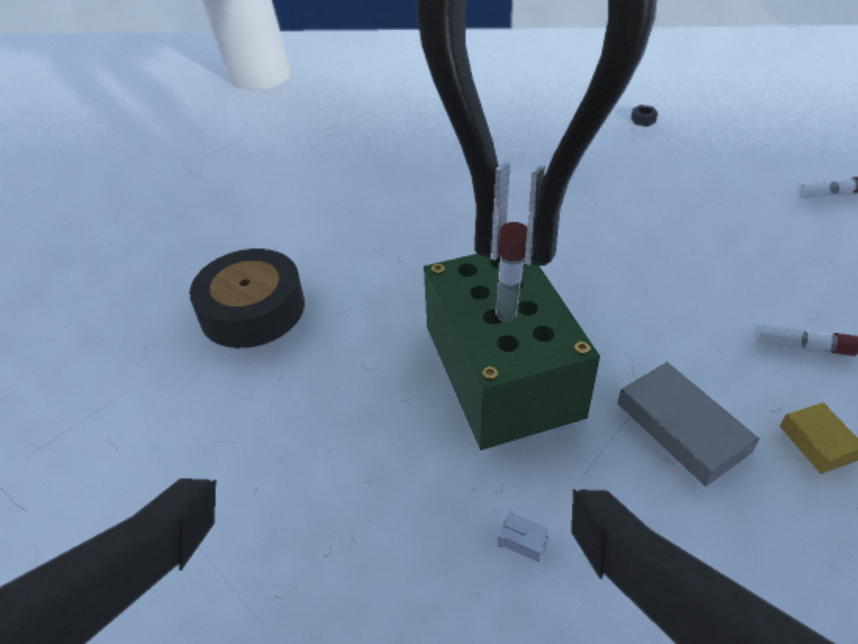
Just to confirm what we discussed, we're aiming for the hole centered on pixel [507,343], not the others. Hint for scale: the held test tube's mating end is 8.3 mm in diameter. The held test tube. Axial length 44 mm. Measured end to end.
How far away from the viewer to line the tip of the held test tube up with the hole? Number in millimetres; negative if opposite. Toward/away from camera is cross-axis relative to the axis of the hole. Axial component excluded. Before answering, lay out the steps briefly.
Bottom at (506, 314), hole at (507, 343)
Gap along the axis ≈ 23.2 mm
Pushed straight in, it lands at (503, 354)
Its miss has a component of 11.6 px toward the viewer
Scale that way ≈ 1.81 px/mm
Offset = 11.6 / 1.81 = 6.4 mm
Final answer: +6.4
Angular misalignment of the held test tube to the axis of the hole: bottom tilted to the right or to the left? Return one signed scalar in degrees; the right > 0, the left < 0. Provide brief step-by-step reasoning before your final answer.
Bottom at (506, 314)
30 mm back along its center line: (511, 260)
If it were straight, that would be at (509, 255)
The difference has a component of 2.6 px to the right
At about 2.83 px/mm, that's 2.6 / 2.83 = 0.9 mm
Its back end leans asin(0.9 / 30) = 2° that way, so its bottom points to the left
Final answer: -2
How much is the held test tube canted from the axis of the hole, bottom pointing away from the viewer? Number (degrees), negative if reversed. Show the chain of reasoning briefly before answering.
If it were straight, the held test tube would be seen about 45° from end-on
It's seen about 40° from end-on
Its back end leans 45 - 40 = 5° toward the viewer, so its bottom points away from the viewer
Final answer: +5
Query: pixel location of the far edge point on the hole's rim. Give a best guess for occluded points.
(508, 335)
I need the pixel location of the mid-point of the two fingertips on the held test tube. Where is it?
(514, 257)
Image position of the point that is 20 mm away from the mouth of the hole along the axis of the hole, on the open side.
(509, 309)
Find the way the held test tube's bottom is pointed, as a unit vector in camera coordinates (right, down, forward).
[0.01, 0.68, 0.73]
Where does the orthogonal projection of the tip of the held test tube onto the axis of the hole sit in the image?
(510, 303)
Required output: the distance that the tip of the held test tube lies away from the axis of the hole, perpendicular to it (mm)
6.5
